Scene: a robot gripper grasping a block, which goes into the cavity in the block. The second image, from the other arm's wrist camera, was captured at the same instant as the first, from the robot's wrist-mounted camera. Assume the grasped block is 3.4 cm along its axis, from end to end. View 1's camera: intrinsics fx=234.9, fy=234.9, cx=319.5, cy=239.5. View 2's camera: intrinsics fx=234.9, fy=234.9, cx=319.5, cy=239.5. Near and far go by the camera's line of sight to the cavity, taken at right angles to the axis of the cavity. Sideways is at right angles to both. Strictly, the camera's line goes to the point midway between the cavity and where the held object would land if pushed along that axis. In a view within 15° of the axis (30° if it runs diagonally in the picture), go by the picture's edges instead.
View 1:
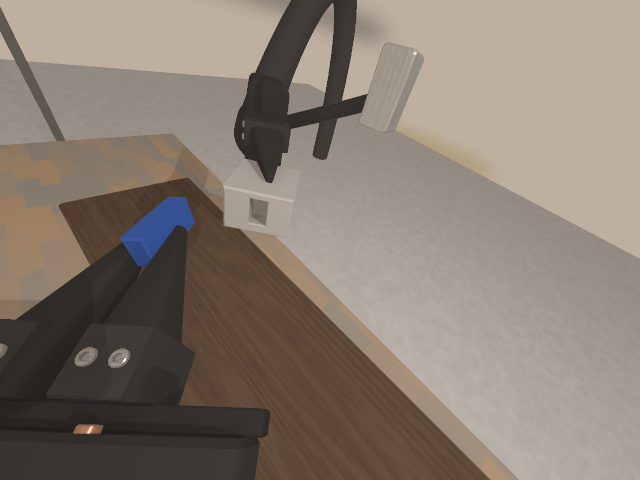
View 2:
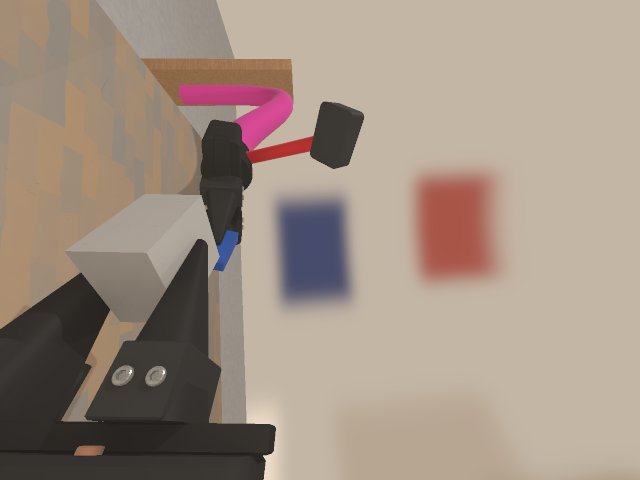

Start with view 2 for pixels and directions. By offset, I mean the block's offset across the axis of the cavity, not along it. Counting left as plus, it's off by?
-20.8 mm
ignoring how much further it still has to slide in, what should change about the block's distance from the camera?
make it closer
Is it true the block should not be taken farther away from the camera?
Yes
